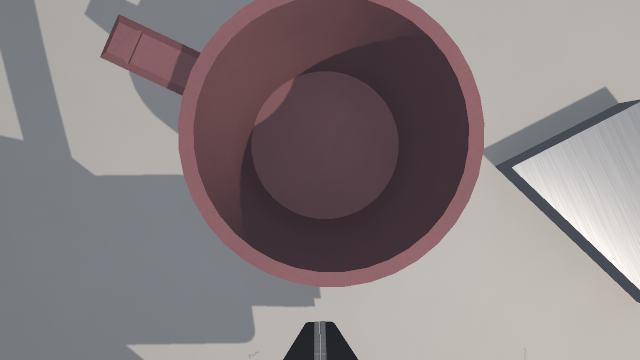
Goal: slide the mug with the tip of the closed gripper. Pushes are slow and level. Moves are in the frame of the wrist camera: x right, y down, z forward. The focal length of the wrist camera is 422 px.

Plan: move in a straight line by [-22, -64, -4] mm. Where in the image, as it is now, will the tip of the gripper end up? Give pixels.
[263, 169]

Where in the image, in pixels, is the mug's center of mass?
[309, 135]

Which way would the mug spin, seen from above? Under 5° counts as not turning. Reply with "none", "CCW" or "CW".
CW

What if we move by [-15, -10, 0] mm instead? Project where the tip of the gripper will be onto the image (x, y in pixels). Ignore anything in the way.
[283, 302]

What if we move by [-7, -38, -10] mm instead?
[300, 236]

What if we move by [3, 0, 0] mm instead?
[326, 326]

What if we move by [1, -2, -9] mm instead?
[323, 330]

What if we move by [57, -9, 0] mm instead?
[459, 303]
